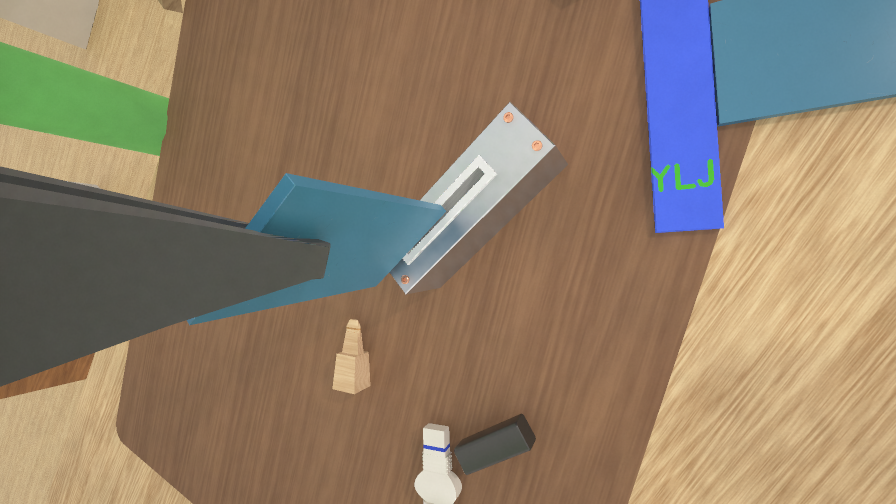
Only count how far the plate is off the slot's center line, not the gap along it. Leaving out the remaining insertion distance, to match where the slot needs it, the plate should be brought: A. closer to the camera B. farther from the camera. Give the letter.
A
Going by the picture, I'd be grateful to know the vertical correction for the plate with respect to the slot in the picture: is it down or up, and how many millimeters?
Up, 18.9 mm
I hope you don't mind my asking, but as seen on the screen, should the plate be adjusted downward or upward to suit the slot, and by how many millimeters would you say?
Upward, 18.9 mm
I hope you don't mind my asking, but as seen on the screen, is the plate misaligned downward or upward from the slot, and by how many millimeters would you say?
Downward, 18.9 mm
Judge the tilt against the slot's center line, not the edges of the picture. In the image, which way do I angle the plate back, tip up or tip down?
Tip down
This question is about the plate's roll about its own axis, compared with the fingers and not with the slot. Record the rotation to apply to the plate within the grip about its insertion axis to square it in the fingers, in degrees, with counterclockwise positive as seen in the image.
+32°
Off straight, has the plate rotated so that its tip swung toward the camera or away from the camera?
Away from the camera
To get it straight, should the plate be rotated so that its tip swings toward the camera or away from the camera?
Toward the camera
